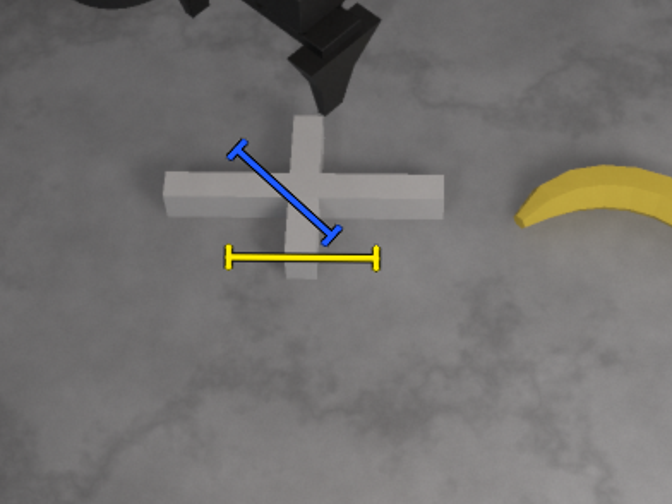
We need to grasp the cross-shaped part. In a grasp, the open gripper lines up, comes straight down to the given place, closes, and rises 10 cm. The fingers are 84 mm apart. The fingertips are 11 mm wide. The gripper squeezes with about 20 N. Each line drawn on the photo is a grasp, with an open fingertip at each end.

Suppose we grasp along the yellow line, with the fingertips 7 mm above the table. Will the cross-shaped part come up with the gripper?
Yes
